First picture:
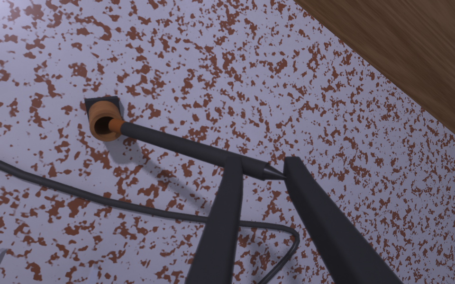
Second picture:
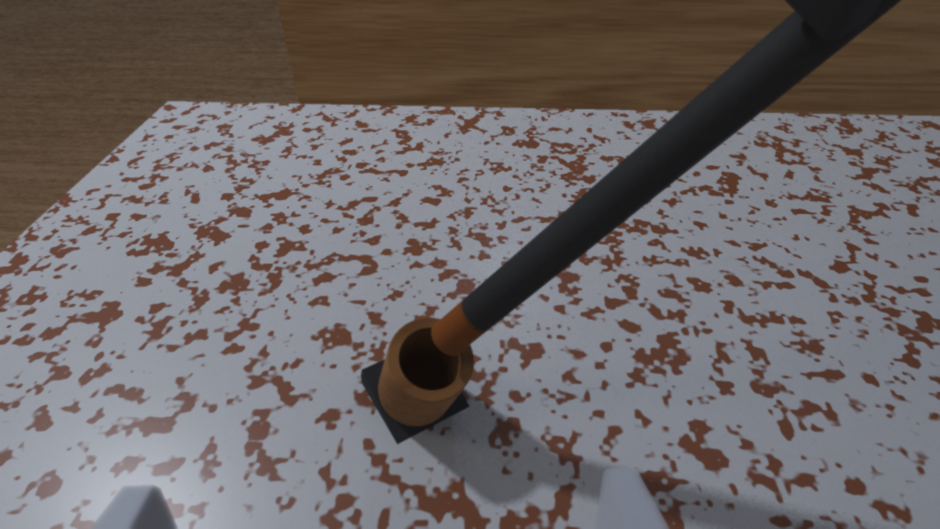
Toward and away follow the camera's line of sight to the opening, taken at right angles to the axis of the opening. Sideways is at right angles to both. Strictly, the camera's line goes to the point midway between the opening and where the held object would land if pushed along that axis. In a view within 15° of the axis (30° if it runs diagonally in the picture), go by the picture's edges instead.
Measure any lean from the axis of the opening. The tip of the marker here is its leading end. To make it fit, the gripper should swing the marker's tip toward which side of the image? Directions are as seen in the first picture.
Right
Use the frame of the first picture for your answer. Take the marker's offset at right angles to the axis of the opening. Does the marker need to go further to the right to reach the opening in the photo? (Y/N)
N
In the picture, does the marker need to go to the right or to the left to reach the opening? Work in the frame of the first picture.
It needs to go to the left.
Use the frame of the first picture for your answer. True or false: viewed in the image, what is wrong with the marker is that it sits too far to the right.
True
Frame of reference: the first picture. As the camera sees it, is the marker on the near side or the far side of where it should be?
the near side
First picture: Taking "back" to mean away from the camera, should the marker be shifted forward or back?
back
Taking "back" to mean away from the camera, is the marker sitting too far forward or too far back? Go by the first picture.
too far forward
